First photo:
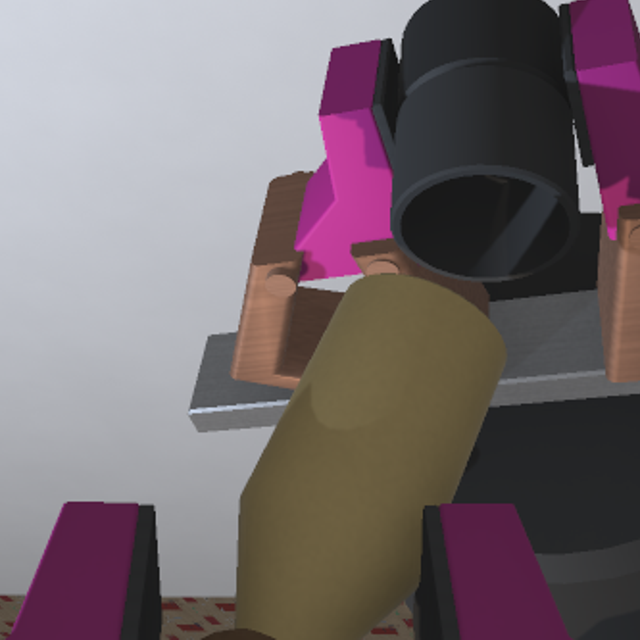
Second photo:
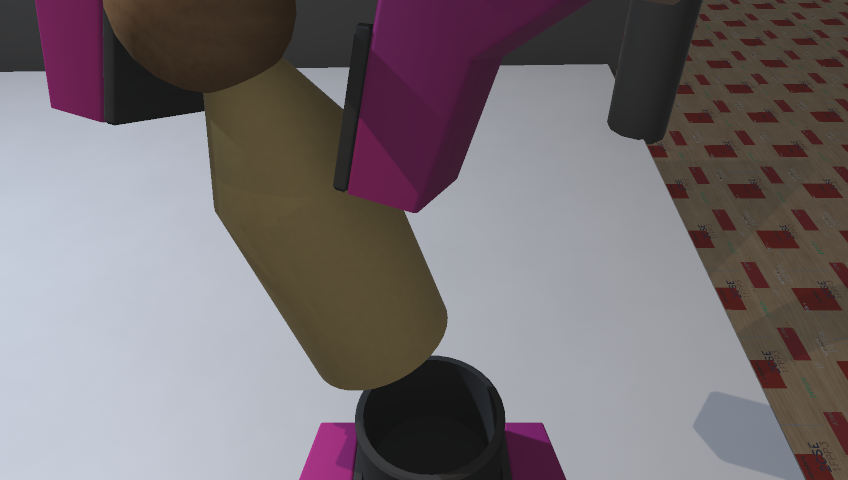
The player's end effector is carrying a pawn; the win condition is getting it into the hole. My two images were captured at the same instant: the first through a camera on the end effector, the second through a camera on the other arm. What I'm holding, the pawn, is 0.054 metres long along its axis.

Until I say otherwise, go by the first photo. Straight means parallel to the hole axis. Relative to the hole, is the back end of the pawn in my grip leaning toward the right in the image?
No
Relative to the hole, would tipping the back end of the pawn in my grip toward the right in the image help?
Yes
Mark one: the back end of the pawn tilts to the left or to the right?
left
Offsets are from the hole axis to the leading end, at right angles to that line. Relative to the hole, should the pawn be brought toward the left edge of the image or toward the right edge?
It should be brought toward the right edge.
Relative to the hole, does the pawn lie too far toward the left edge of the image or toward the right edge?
It lies too far toward the left edge.
